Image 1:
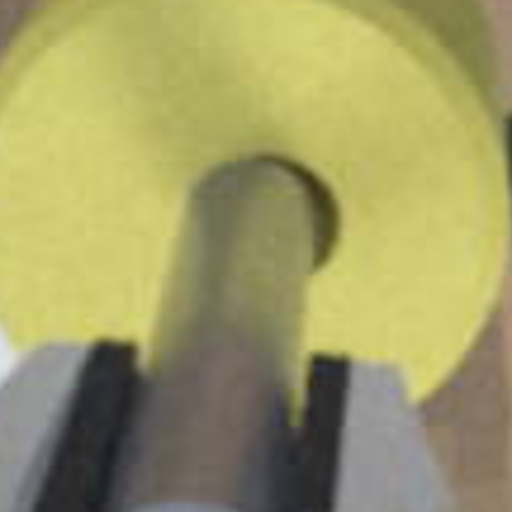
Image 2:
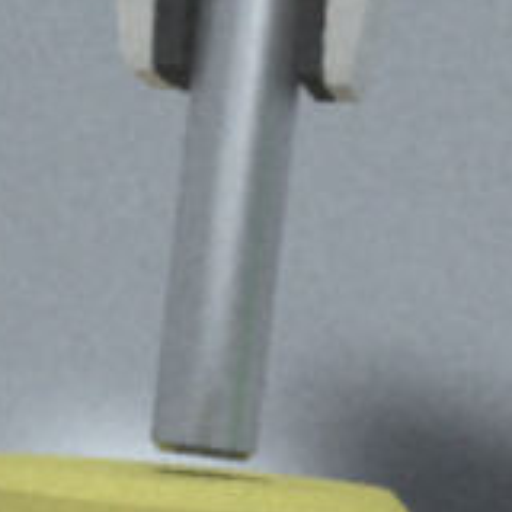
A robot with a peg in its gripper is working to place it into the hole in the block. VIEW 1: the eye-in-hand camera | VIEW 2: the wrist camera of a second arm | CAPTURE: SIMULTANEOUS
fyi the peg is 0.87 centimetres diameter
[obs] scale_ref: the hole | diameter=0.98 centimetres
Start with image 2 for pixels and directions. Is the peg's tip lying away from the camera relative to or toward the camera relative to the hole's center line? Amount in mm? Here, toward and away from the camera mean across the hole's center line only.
away, 1.2 mm

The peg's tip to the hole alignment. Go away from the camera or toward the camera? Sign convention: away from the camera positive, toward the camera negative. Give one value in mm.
-1.2

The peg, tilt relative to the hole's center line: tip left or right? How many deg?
left, 2°

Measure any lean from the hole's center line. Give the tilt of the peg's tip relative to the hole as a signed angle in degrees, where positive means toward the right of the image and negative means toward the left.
-2°

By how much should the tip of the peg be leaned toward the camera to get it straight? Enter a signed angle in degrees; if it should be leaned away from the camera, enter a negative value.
-2°

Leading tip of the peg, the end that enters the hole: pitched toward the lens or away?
Toward the lens
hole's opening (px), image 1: (268, 222)
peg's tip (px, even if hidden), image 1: (249, 216)
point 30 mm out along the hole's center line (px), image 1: (226, 424)
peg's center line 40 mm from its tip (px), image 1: (202, 484)
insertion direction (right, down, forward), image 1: [-0.07, -0.37, 0.93]
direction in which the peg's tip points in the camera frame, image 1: [-0.09, -0.34, 0.93]
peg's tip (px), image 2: (202, 456)
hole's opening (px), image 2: (212, 475)
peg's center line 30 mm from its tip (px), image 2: (245, 84)
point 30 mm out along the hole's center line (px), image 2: (243, 96)
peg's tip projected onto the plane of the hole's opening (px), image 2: (200, 473)
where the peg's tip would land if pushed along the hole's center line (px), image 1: (251, 208)
